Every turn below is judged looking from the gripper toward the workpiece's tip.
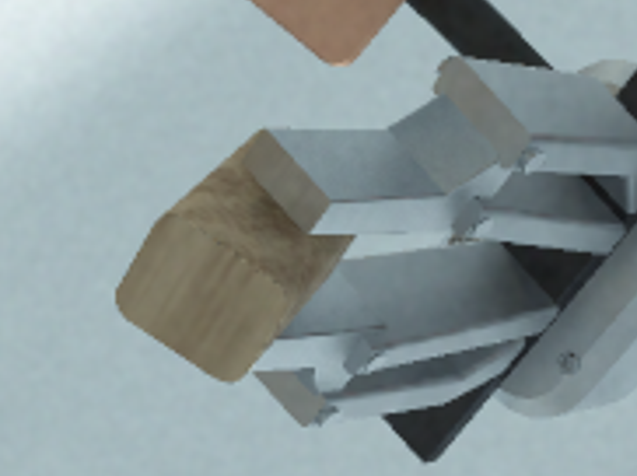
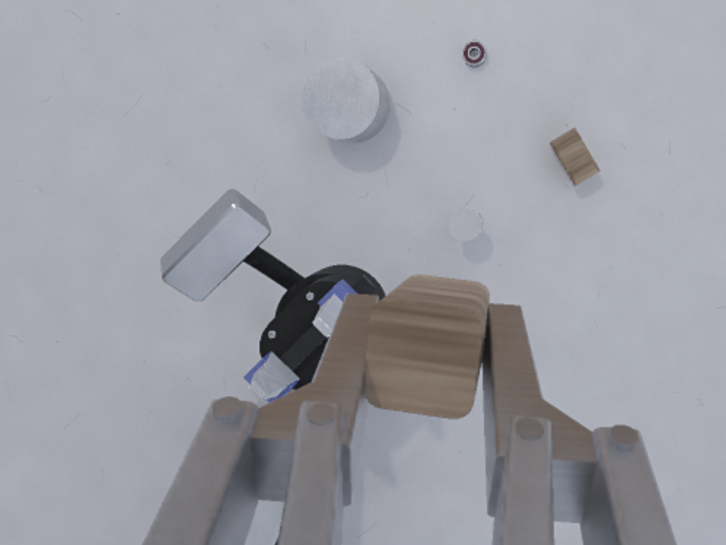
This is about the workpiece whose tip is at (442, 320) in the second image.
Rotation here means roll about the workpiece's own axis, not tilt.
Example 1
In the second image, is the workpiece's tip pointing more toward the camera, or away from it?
Away

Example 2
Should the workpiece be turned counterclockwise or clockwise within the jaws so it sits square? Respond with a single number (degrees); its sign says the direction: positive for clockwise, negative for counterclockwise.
-2
